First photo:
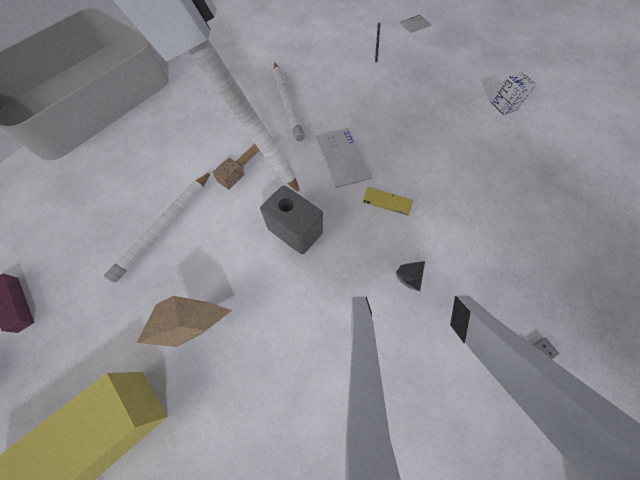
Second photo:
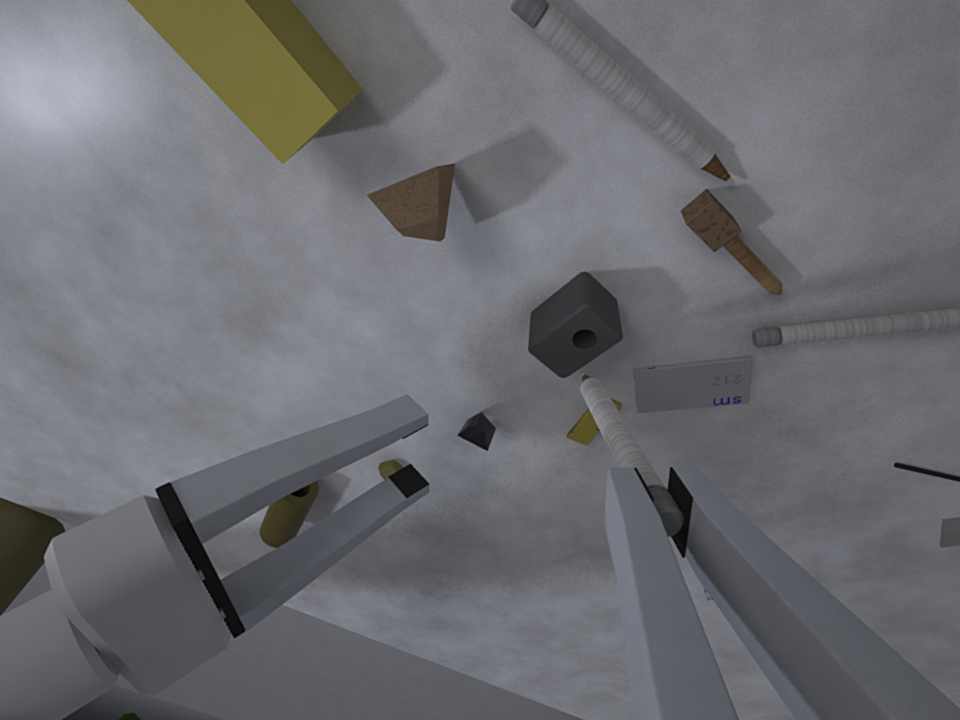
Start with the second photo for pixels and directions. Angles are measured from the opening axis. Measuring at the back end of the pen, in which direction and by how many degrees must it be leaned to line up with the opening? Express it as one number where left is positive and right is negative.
+10°
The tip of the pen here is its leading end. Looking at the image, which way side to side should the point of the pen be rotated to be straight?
Right
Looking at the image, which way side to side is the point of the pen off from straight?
Left
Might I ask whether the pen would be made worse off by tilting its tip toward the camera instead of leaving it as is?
No
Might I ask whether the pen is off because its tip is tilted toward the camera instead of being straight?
No
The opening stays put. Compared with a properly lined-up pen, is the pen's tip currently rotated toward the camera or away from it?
The tip is rotated 19° away from the camera.
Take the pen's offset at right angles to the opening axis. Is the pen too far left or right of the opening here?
left
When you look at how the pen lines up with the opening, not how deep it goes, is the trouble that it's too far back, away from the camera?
Yes
